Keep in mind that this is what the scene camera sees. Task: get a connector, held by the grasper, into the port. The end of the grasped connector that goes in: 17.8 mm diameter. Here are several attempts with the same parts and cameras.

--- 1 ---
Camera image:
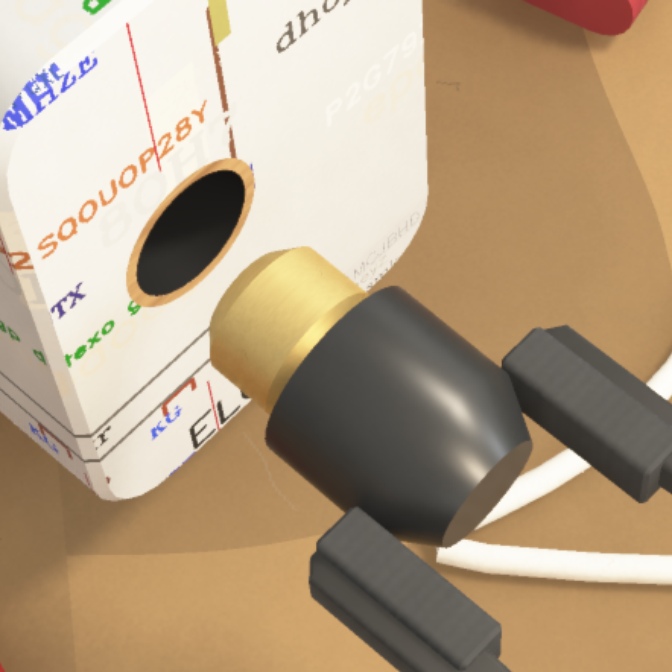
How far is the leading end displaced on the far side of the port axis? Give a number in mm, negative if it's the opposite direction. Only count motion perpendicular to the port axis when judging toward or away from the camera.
-3

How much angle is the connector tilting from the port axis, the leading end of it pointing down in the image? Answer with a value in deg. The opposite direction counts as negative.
-1

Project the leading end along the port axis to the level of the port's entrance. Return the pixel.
(172, 235)

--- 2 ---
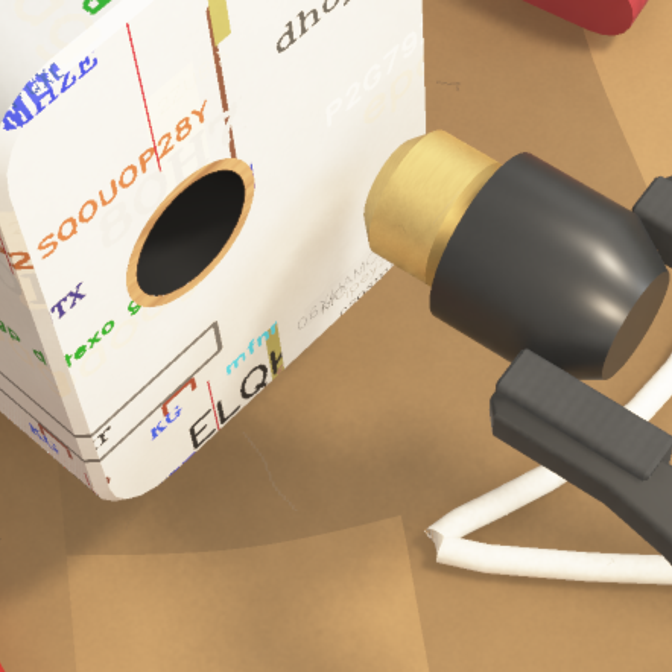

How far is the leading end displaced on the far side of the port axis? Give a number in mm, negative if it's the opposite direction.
23

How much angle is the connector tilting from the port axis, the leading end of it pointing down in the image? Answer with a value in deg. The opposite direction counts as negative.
6

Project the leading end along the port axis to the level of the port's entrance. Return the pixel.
(355, 154)

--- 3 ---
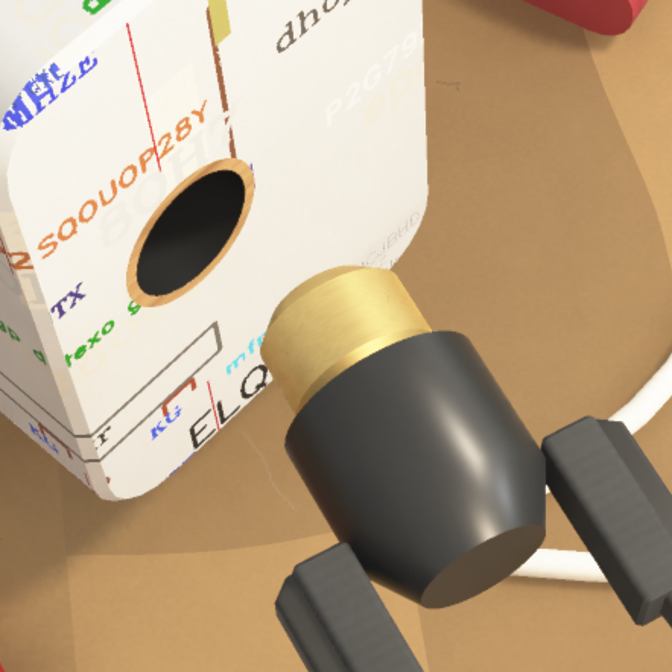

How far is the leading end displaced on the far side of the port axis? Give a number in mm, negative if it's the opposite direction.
-7

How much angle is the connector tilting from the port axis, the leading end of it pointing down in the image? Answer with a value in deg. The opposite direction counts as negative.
-18

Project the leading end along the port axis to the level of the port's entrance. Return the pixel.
(186, 196)

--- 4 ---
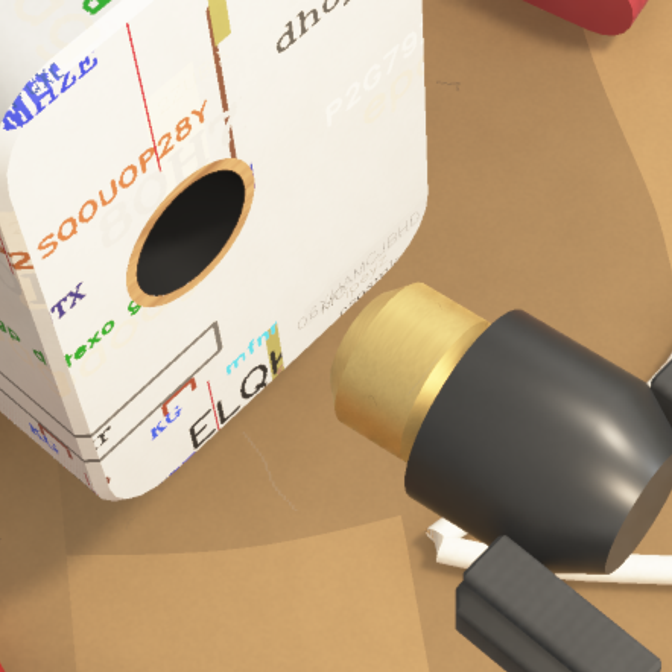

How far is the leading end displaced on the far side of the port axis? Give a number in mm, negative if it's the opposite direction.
-8

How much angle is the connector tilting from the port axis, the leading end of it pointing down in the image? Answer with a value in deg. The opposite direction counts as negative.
7

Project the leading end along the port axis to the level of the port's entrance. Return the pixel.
(177, 195)

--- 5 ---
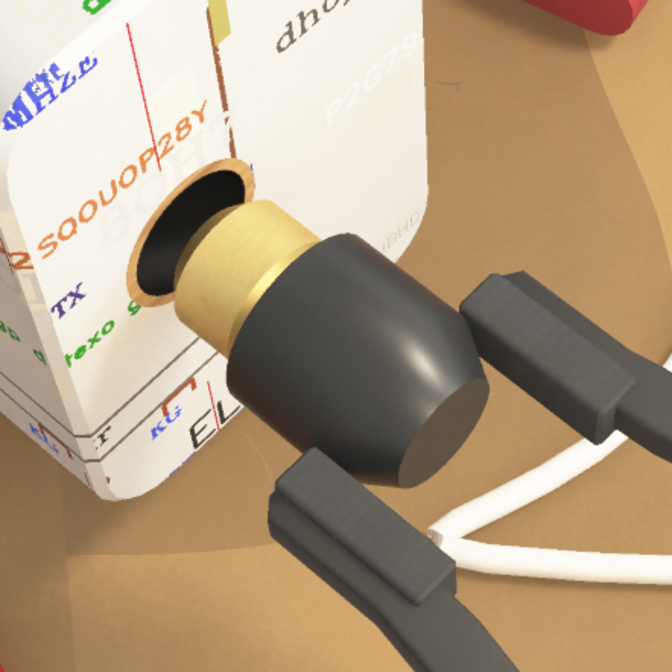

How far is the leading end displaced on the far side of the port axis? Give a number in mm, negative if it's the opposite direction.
0

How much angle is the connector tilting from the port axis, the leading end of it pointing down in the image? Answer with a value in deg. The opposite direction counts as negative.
0

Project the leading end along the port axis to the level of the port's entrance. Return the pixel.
(191, 233)

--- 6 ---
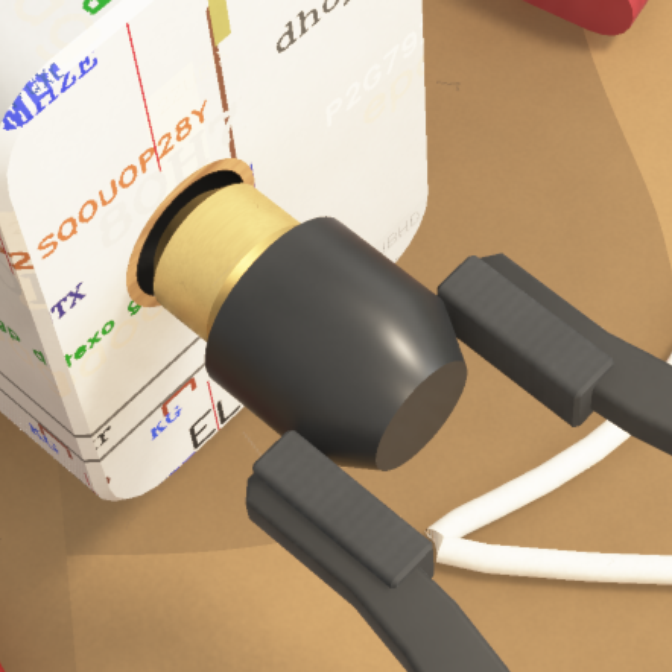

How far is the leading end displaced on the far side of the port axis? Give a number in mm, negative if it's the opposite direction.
0

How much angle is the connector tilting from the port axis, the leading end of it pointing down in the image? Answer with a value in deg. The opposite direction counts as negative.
0

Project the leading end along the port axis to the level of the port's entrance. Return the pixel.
(191, 233)

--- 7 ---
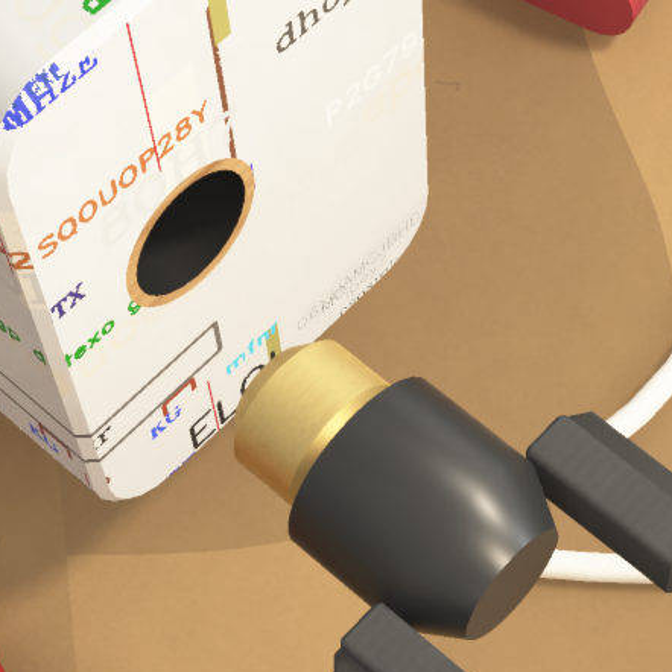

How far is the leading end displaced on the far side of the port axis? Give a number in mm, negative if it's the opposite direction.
-1

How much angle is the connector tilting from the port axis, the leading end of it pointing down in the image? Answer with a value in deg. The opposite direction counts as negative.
0

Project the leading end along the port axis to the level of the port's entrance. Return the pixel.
(145, 287)
